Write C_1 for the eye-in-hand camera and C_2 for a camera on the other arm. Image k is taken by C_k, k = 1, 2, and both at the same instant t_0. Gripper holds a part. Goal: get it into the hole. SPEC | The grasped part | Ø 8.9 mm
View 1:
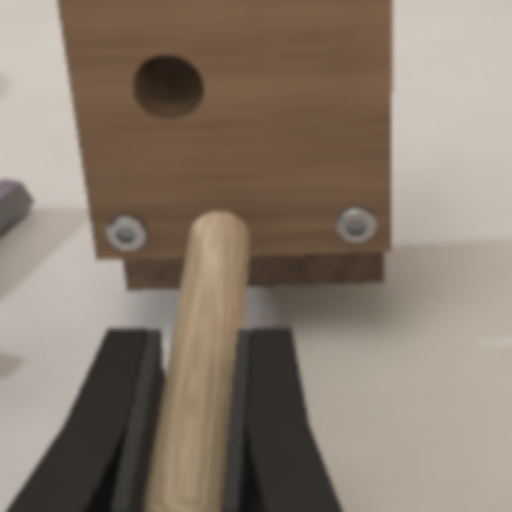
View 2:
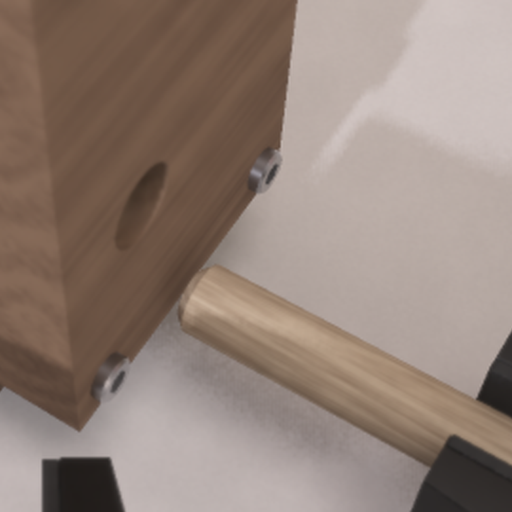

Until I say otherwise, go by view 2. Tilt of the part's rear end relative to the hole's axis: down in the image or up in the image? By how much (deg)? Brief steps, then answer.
Tip at (191, 292)
30 mm back along its center line: (426, 419)
If it were straight, that would be at (426, 419)
The difference has a component of 0.0 px up in the image
At about 9.16 px/mm, that's 0.0 / 9.16 = 0.0 mm
Its rear end leans asin(0.0 / 30) = 0° that way
Answer: 0°
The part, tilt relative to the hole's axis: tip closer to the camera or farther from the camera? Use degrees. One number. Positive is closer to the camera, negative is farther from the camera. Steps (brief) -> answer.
If it were straight, the part would be seen about 75° from end-on
It's seen about 75° from end-on
Its rear end leans 75 - 75 = 0°
Answer: 0
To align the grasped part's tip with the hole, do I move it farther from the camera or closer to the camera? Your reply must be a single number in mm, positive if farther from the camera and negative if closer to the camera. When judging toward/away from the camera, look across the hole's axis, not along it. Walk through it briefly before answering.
View 2: tip at (191, 292), hole at (142, 206)
View 1: tip at (220, 233), hole at (168, 87)
Let g be the gap along the axis, d the offset away from view 2's camera, and s the offset downward in view 2
s ≈ 5.8 mm
In view 2 it looks 9.8 mm out along the axis: 0.95 g + 0.32 d - 0.01 s = 9.8
In view 1 it looks 13.0 mm across the axis (right is positive): 0.74 d - 0.67 s = 13.0
Solving: g = 2.7 mm, d = 22.8 mm
Answer: -22.8
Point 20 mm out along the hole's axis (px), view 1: (150, 154)
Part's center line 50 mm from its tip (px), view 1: (189, 482)
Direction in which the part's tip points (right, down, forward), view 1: [0.00, -0.46, 0.89]
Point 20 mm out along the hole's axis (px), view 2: (316, 296)
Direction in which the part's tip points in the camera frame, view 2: [-0.81, -0.44, 0.37]
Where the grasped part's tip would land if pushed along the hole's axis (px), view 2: (172, 282)
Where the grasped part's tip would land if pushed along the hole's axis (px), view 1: (221, 223)
